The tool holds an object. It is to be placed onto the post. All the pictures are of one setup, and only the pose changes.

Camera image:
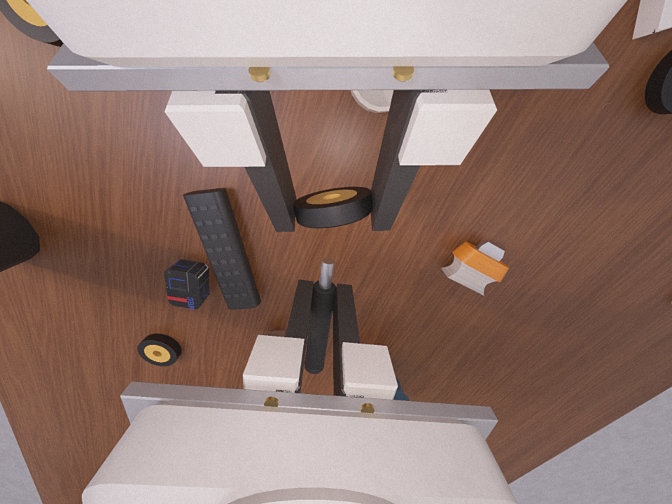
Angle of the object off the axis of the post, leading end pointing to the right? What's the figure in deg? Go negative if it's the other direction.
17
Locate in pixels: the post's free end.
(328,261)
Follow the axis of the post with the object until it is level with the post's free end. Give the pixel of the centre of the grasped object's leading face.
(327,263)

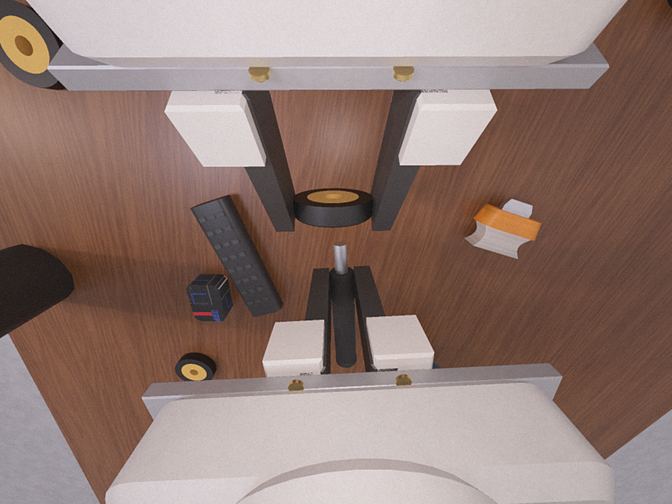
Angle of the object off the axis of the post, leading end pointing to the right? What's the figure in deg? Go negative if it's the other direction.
-3
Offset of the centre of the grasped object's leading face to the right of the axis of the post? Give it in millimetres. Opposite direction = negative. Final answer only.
-3.1
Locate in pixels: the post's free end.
(340,243)
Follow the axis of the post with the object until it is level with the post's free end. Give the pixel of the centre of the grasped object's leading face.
(335,245)

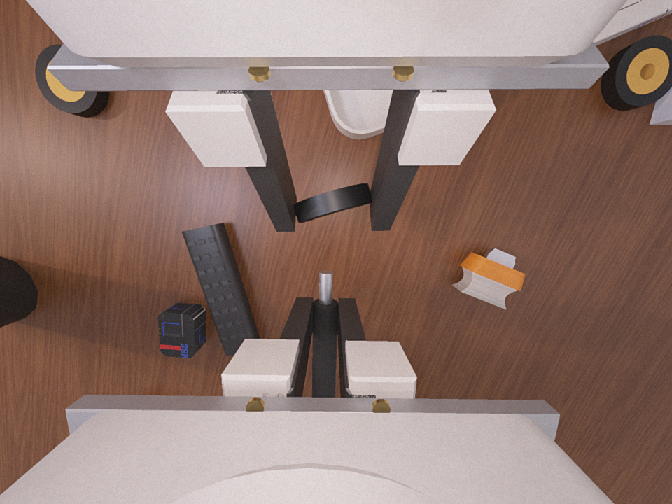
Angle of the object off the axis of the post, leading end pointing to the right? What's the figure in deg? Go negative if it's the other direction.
18
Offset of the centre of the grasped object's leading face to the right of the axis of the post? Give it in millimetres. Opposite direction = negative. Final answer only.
4.4
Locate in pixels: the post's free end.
(326,272)
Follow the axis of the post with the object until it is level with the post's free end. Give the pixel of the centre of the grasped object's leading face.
(333,272)

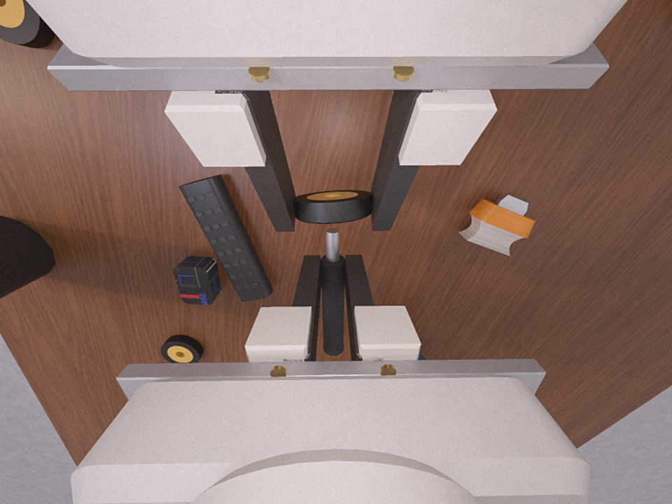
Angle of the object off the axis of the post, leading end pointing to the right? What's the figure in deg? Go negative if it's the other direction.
4
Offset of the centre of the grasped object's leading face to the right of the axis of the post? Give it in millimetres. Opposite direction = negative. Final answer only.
0.6
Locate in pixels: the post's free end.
(332,230)
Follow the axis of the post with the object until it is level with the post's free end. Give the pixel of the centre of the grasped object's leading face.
(333,231)

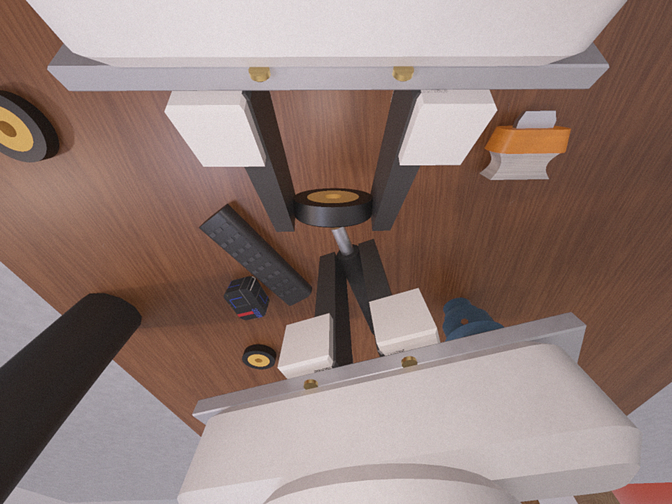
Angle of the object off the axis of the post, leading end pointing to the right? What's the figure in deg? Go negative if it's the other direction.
-21
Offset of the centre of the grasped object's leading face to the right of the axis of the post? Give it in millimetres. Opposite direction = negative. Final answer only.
0.5
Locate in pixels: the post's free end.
(337,226)
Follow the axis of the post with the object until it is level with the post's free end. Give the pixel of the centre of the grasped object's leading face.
(338,226)
